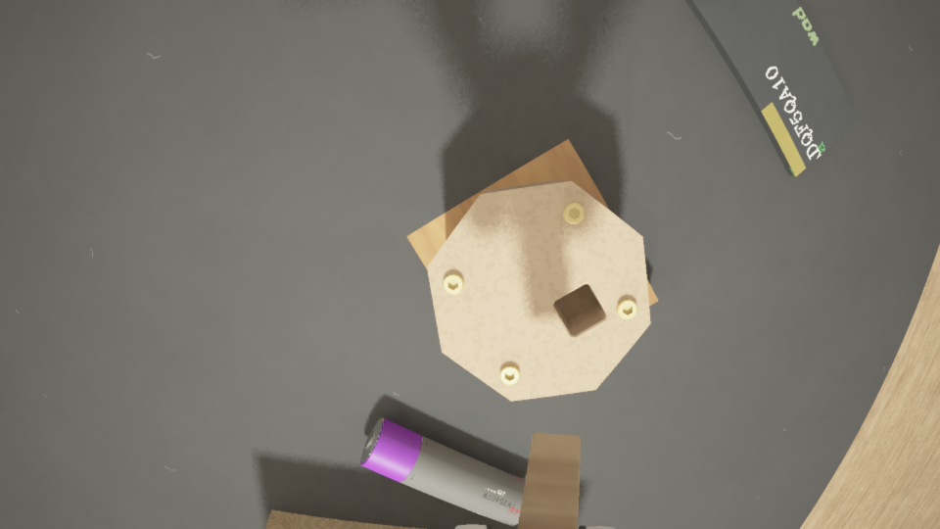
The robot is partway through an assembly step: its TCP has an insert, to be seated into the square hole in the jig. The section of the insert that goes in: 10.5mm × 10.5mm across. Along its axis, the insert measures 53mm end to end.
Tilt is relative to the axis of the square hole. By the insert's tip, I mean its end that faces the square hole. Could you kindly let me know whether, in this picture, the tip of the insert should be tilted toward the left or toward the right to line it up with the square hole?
The tip should be tilted toward the left.
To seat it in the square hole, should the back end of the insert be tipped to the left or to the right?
right
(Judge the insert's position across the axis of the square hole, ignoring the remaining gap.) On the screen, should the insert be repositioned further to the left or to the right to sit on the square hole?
It should be repositioned further to the right.
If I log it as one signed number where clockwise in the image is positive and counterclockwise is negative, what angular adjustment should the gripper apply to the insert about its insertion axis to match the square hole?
-32°
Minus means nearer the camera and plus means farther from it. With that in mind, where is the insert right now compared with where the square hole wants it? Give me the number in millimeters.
+21 mm
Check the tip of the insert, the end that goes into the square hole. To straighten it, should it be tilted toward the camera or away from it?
Away from it
